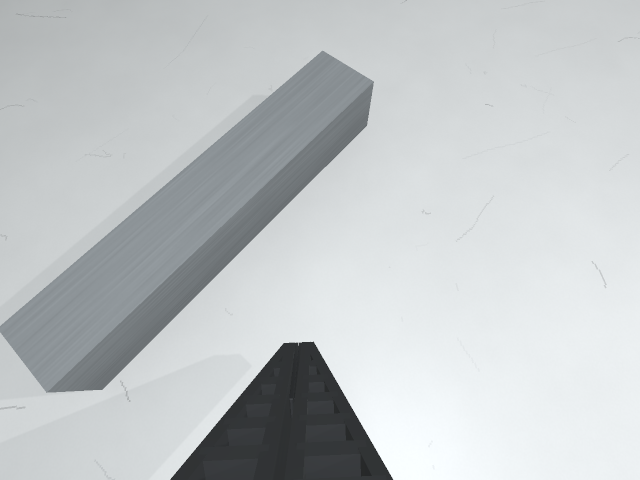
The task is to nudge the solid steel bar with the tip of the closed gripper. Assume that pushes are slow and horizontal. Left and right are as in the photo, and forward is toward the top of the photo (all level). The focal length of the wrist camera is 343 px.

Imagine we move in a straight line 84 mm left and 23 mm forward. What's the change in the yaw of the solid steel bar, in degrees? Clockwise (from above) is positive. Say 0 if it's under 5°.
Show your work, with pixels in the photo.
The push goes from (299, 350) to (92, 289).
In the photo, it goes mostly left.
The center of mass is at (222, 204). Projected to the push's height, it's at (217, 197).
The push's line passes below the center of mass.
Pushing left, below the center of mass, turns it clockwise.
Answer: 16
